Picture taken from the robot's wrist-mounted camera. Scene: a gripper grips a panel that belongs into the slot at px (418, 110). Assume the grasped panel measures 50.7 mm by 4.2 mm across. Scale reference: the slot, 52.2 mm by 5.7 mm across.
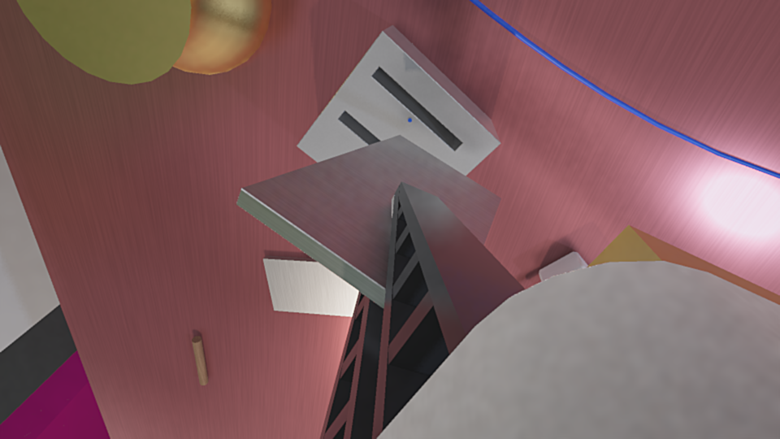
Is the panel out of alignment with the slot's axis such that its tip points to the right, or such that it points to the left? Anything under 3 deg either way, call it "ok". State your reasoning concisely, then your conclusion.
Tip at (447, 169)
50 mm back along its center line: (411, 201)
If it were straight, that would be at (449, 232)
The difference has a component of 40.2 px to the left
At about 3.23 px/mm, that's 40.2 / 3.23 = 12.4 mm
Its tail end leans asin(12.4 / 50) = 14° that way, so its tip points to the right
Answer: right
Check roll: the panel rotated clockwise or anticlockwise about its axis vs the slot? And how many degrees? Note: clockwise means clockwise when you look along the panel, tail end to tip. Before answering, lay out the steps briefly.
Across its tip, its midline runs from (397, 138) to (498, 202)
Matched to the slot, that would run from (406, 126) to (488, 213)
So it's rolled about 15° anticlockwise
Answer: anticlockwise, 15 deg
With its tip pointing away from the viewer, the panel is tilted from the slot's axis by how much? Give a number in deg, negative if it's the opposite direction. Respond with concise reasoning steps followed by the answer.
Tip at (447, 169)
50 mm back along its center line: (411, 201)
If it were straight, that would be at (449, 232)
The difference has a component of 24.9 px toward the viewer
At about 2.79 px/mm, that's 24.9 / 2.79 = 8.9 mm
Its tail end leans asin(8.9 / 50) = 10° that way, so its tip points away from the viewer
Answer: 10
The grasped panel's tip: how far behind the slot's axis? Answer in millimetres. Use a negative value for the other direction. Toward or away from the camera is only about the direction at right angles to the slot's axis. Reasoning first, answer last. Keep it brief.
Tip at (447, 169), slot at (418, 110)
Gap along the axis ≈ 25.4 mm
Pushed straight in, it lands at (446, 149)
Its miss has a component of 37.6 px away from the viewer
Scale that way ≈ 2.08 px/mm
Offset = 37.6 / 2.08 = 18.1 mm
Answer: 18.1
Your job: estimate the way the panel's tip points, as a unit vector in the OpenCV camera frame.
[0.36, -0.31, 0.88]
